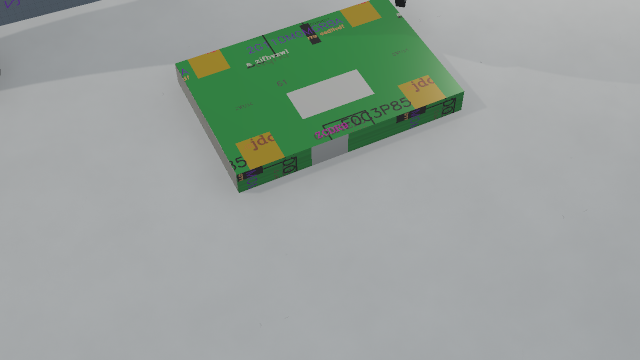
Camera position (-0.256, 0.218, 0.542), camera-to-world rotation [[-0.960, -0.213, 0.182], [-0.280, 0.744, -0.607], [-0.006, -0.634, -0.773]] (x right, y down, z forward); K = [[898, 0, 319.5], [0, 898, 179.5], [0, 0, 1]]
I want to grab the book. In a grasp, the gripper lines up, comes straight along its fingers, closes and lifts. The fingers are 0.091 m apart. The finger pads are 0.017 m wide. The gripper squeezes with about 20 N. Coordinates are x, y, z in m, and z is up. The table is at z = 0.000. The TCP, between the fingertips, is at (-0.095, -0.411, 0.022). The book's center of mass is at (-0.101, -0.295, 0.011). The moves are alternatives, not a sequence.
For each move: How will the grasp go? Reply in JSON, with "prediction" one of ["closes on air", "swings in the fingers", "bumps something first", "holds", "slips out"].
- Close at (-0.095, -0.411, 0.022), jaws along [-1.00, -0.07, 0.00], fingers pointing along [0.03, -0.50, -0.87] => {"prediction": "slips out"}
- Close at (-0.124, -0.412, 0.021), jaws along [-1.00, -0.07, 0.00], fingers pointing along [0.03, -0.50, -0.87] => {"prediction": "slips out"}
